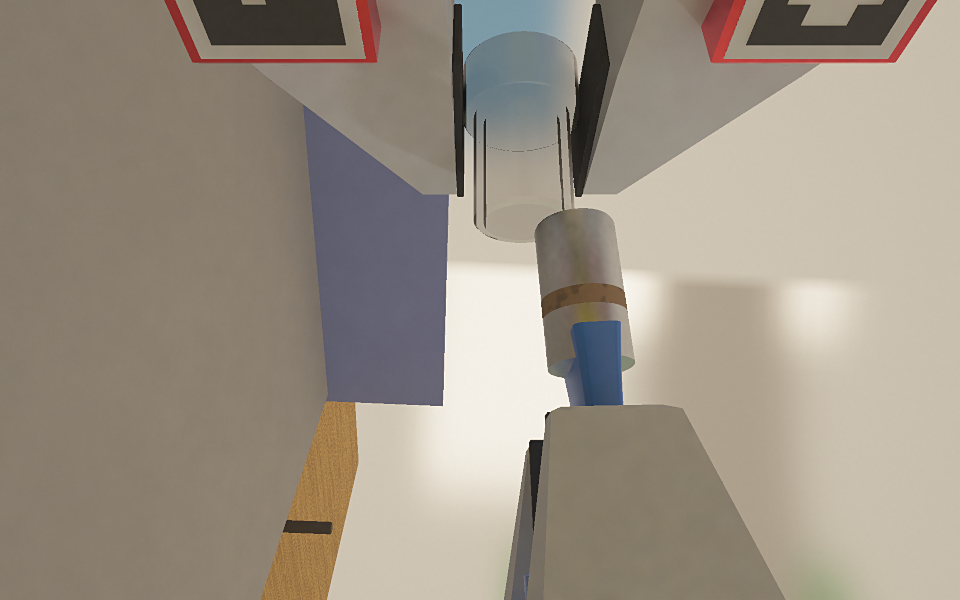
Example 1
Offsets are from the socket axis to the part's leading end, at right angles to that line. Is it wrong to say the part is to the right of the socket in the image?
No
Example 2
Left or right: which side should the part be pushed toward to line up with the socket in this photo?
left
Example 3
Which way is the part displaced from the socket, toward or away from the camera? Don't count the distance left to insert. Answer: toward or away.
toward
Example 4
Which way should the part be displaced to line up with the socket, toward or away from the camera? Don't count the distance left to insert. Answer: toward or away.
away
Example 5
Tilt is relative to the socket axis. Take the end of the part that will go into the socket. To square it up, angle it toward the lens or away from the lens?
Toward the lens
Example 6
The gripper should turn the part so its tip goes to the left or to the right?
So the tip goes to the right.
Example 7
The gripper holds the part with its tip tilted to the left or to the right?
The tip is tilted to the left.
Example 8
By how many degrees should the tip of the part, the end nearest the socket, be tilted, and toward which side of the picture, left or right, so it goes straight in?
3° to the right
